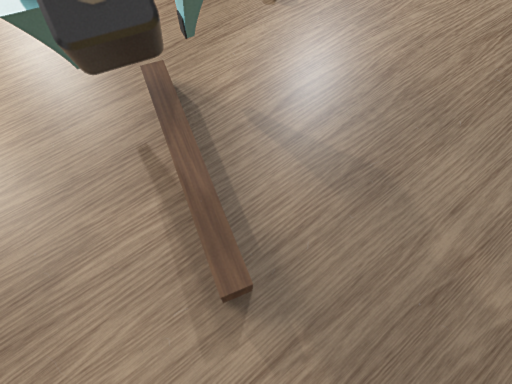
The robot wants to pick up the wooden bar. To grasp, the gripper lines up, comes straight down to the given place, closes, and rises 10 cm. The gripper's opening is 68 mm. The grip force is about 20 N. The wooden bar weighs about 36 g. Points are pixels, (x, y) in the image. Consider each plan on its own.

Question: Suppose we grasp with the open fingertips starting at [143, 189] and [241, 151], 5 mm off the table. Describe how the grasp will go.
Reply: It's held firmly, and lifts cleanly.

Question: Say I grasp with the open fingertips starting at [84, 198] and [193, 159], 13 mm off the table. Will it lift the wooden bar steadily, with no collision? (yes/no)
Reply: no

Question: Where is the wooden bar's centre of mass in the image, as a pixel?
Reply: [188, 163]

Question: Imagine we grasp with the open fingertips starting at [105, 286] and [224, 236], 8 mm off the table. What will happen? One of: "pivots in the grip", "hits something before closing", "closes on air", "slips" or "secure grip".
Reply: hits something before closing

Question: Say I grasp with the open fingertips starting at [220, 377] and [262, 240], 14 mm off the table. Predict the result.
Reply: A finger catches its edge, and pushes it aside.
